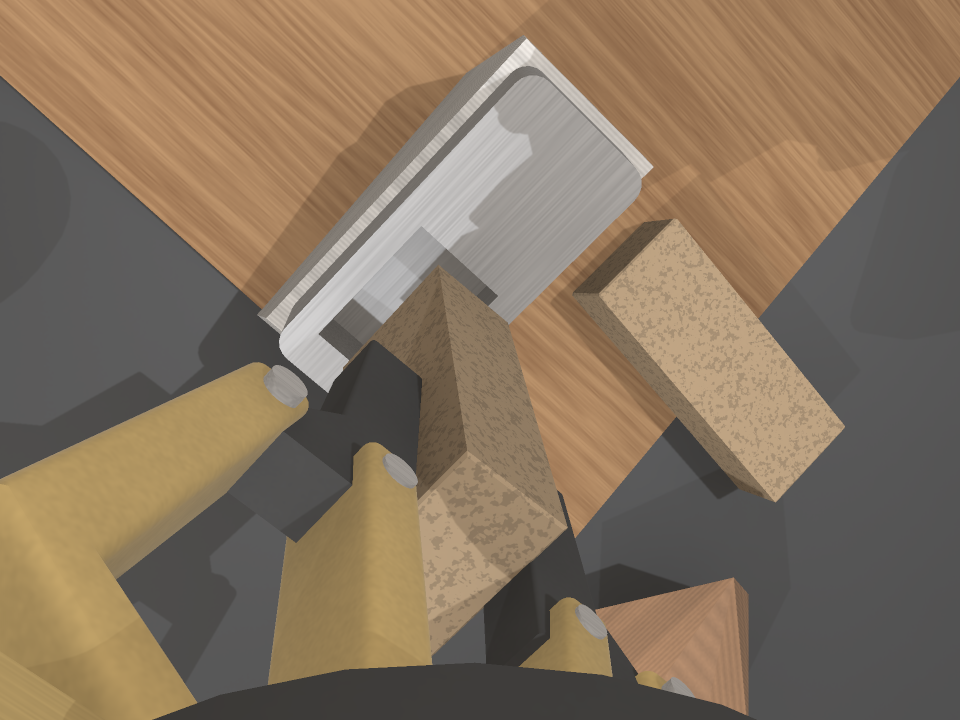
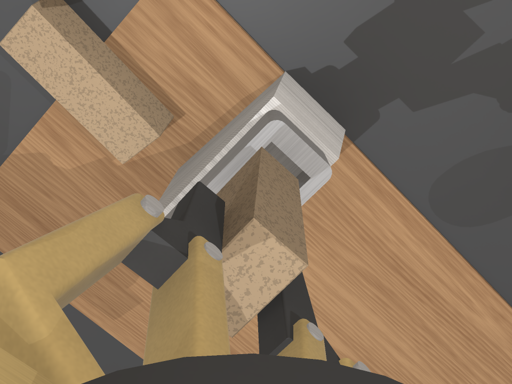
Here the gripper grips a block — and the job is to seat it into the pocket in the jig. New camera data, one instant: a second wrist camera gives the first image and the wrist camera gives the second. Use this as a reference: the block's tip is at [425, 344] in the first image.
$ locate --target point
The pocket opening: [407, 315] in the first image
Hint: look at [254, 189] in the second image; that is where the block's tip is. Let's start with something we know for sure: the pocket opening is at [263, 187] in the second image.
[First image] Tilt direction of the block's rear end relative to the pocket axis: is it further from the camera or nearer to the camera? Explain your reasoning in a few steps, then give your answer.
Tip at [425, 344]
50 mm back along its center line: [439, 488]
If it were straight, that would be at [416, 471]
The difference has a component of 15.3 px further from the camera
At about 6.65 px/mm, that's 15.3 / 6.65 = 2.3 mm
Its rear end leans asin(2.3 / 50) = 3° that way, so its tip points nearer to the camera
=> further

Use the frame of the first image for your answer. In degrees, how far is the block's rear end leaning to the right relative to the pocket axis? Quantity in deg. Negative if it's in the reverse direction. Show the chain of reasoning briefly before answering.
Tip at [425, 344]
50 mm back along its center line: [439, 488]
If it were straight, that would be at [416, 471]
The difference has a component of 24.5 px to the right
At about 7.43 px/mm, that's 24.5 / 7.43 = 3.3 mm
Its rear end leans asin(3.3 / 50) = 4° that way, so its tip points to the left
=> 4

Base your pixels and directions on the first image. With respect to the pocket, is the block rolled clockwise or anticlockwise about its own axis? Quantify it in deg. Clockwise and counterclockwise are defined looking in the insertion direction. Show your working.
Across its tip, its midline runs from [380, 391] to [471, 294]
Matched to the pocket, that would run from [378, 390] to [472, 295]
So it's rolled about 1° anticlockwise
=> 1° anticlockwise

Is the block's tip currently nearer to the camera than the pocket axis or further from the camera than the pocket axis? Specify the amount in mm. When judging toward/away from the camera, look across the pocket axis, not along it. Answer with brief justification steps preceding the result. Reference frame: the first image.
The first image: tip at [425, 344], pocket at [407, 315]
The second image: tip at [254, 189], pocket at [263, 187]
Let g be the gap along the axis, d the offset away from the first image's camera, and s the offset to the right in the first image
s ≈ 3.6 mm
In the first image it looks 4.7 mm out along the axis: 0.32 g + 0.95 d - 0.03 s = 4.7
In the second image it looks 0.3 mm out along the axis: 0.35 g - 0.92 d - 0.19 s = 0.3
Solving: g = 8.5 mm, d = 2.2 mm
=> 2.2 mm further

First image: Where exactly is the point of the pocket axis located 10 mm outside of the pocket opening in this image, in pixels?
[405, 333]

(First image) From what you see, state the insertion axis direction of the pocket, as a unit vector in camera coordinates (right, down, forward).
[-0.02, -0.36, 0.93]

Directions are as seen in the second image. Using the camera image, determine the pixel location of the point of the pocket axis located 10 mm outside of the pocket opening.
[264, 198]

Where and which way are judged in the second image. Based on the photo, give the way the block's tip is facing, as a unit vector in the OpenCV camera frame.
[0.04, -0.31, 0.95]

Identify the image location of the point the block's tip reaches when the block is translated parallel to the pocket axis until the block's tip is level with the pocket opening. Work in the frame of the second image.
[253, 181]

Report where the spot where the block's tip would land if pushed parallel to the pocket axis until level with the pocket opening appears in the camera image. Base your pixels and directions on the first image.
[426, 328]
